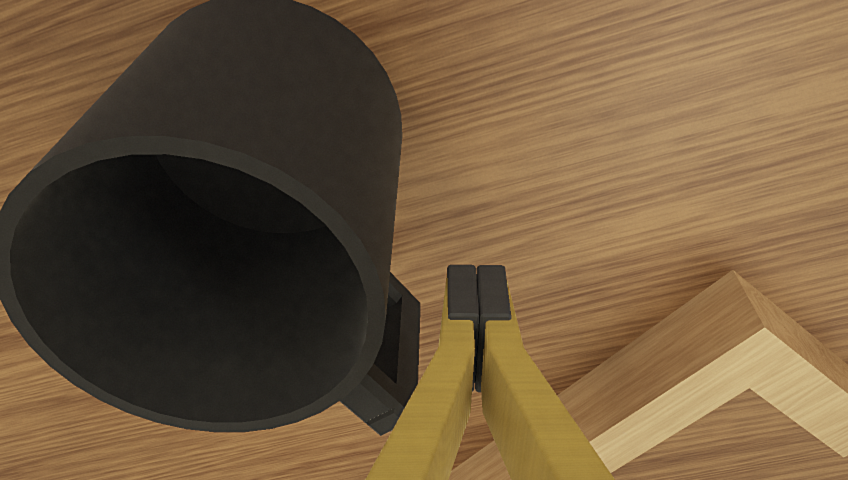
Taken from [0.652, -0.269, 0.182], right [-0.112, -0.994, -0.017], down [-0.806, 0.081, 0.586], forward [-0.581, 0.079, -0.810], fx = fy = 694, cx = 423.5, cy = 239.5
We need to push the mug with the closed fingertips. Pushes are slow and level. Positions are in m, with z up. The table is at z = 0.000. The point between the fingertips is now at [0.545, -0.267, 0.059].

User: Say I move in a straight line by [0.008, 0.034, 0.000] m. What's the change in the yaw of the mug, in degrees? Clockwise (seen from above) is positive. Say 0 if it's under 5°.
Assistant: 0

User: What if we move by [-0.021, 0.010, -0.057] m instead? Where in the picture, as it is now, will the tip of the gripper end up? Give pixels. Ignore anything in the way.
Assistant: [438, 237]

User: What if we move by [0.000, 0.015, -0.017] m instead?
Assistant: [414, 263]

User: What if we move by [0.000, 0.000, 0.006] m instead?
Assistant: [475, 321]

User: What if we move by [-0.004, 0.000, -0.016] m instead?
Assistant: [472, 275]

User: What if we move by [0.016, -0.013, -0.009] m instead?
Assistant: [522, 220]

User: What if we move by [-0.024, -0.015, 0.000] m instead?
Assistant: [540, 372]

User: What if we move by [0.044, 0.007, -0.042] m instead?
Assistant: [425, 59]

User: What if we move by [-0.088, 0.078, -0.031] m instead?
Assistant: [266, 448]
